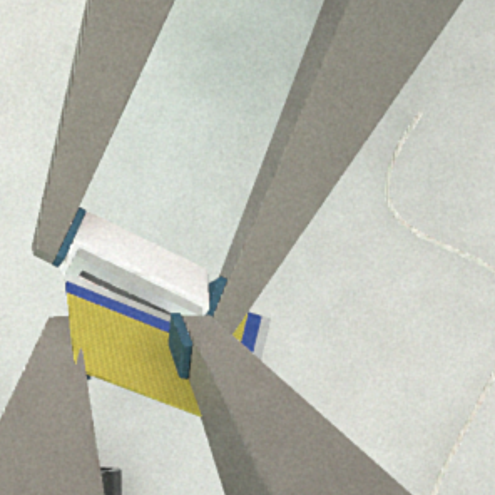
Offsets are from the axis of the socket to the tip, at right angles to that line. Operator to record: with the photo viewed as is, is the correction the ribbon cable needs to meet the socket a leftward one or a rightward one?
Rightward
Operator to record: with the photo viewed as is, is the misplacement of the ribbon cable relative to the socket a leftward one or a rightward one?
Leftward
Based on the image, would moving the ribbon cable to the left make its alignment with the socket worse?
Yes
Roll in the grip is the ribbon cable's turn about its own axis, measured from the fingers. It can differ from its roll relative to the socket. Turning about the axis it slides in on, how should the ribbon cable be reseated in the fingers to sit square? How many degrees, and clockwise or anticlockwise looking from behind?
24 degrees anticlockwise
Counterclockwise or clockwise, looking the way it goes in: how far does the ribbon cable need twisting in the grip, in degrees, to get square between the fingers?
counterclockwise, 24 degrees
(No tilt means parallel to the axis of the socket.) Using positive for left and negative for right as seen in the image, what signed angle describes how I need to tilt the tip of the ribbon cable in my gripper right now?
-10°
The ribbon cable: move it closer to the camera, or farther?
Farther
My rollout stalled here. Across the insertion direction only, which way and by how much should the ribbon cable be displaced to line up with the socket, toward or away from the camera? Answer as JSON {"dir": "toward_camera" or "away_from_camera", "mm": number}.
{"dir": "away_from_camera", "mm": 1.2}
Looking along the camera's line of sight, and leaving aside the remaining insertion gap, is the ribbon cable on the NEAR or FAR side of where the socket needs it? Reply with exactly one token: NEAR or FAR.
NEAR
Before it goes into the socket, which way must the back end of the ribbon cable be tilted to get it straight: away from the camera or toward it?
The back end must be tilted 4° away from the camera.
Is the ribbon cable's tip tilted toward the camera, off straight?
No.
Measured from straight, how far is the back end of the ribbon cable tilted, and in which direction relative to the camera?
4°, toward the camera
